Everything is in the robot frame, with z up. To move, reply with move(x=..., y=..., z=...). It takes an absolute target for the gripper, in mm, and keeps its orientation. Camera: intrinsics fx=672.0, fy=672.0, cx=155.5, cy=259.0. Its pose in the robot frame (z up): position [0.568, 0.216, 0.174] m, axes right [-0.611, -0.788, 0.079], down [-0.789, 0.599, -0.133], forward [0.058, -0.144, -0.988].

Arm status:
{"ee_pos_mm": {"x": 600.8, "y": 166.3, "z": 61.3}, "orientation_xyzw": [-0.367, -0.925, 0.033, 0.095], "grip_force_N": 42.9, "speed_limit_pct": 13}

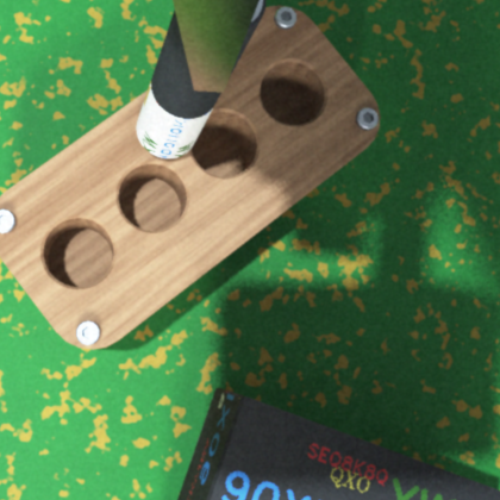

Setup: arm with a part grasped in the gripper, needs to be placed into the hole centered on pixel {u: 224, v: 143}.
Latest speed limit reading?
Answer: 13%
